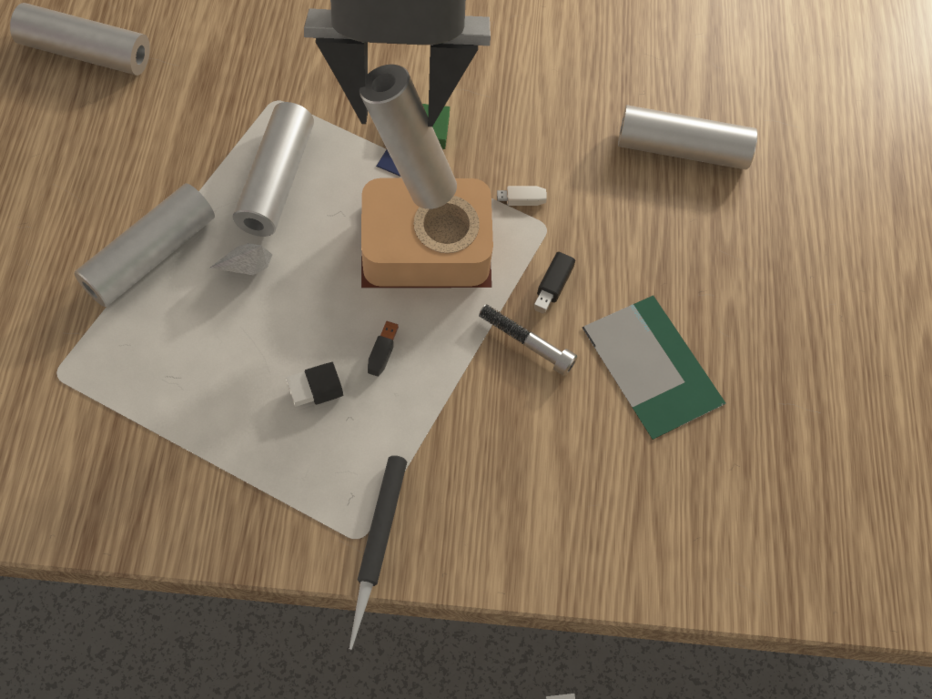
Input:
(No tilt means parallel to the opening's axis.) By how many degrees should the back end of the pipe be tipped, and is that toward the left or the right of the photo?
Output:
19.2°, toward the right.
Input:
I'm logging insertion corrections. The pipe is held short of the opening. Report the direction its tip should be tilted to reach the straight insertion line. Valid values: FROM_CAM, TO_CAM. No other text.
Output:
FROM_CAM
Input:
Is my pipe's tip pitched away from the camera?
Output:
No.
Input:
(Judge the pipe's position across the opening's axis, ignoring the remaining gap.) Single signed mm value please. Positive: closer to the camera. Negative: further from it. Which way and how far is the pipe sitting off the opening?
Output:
-5.5
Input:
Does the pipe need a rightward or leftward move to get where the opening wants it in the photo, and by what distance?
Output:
Rightward, 8.8 mm
